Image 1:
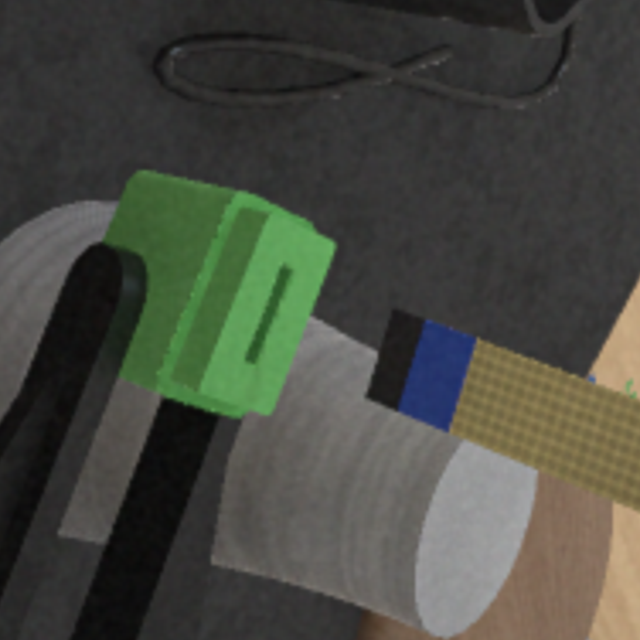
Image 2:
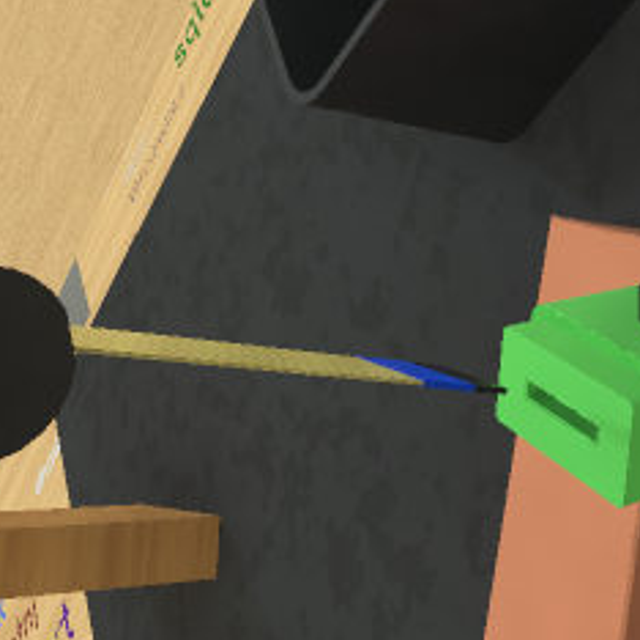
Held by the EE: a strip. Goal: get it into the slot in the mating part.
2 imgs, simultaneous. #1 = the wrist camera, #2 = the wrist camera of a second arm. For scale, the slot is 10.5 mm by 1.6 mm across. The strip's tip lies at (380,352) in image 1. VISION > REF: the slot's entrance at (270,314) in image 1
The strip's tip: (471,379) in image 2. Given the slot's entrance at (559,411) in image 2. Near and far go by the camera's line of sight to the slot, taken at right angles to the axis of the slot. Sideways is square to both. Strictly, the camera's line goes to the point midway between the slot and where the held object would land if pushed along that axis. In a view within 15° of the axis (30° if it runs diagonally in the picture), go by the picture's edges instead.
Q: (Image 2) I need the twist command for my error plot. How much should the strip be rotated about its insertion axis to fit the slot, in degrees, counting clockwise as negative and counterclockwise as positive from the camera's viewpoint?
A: -10°

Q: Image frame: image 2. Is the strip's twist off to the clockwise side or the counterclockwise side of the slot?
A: counterclockwise

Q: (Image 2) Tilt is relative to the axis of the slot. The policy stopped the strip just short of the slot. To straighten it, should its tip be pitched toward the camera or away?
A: Its tip should be pitched toward the camera.

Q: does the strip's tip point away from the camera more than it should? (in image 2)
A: yes

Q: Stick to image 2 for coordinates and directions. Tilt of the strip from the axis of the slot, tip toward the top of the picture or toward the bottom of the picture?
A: down

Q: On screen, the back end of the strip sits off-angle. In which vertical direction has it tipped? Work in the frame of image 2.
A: Up

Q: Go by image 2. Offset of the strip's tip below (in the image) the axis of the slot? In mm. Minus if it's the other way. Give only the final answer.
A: -5

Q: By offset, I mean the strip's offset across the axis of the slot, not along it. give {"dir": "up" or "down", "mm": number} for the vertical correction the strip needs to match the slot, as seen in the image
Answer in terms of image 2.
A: {"dir": "down", "mm": 5}

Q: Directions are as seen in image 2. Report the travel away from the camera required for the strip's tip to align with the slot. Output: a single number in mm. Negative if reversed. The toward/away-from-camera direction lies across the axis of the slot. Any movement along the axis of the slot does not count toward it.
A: 3

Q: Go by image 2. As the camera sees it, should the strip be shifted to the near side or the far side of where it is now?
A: the far side
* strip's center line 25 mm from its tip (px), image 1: (600,439)
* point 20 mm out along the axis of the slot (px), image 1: (403,355)
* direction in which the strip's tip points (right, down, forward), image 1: [-0.87, -0.22, 0.44]
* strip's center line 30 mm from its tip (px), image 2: (185,349)
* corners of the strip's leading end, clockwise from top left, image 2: (438,365), (507,388), (506,394), (437,371)
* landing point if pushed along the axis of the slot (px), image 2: (564,356)
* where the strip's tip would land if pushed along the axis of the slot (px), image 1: (307,330)
